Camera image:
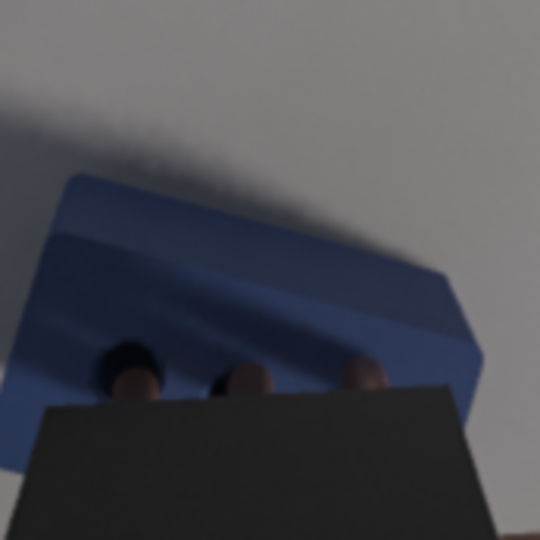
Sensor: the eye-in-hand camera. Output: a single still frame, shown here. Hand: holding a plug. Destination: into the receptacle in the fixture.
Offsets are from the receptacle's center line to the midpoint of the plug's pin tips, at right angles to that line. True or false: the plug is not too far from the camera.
True

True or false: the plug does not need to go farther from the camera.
False

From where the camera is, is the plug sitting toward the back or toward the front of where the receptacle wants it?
front

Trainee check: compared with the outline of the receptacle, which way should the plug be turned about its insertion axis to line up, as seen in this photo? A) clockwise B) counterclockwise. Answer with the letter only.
A

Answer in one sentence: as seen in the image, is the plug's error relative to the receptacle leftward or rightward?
Its error is rightward.

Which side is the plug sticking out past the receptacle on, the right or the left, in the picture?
right

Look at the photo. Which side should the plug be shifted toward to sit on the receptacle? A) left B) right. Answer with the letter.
A
